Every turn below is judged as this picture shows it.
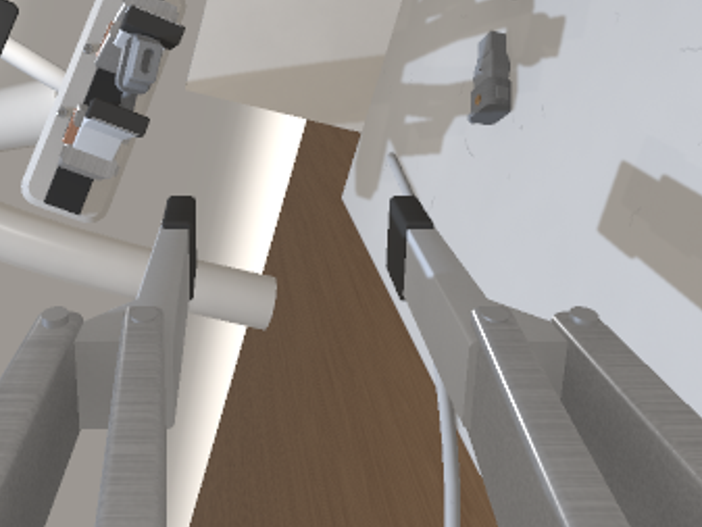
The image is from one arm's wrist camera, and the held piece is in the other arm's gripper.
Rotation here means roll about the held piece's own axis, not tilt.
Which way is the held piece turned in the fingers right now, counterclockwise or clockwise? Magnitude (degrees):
9° counterclockwise
